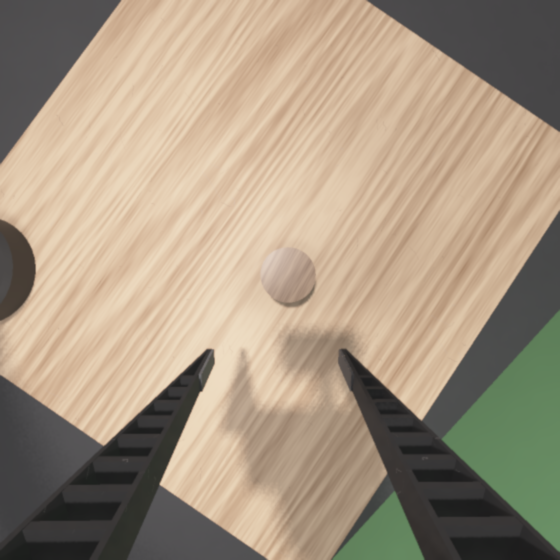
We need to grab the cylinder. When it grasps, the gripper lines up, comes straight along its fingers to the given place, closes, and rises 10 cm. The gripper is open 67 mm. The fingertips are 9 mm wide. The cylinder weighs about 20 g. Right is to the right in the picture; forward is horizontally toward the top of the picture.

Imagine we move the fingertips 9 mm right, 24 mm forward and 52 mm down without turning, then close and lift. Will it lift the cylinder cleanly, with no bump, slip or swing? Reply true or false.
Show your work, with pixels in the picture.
Open fingertips: [244, 304] and [331, 304]
Their height above the table: 15 mm
Way in: clear.
The fingers overlap it by 7 mm from their tips.
They meet a corner or a slope.
That's too steep for friction to hold.
Answer: false

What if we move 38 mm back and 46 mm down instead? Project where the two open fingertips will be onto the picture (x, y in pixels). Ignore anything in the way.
[231, 389] and [322, 388]

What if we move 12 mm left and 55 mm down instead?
[218, 335] and [304, 335]
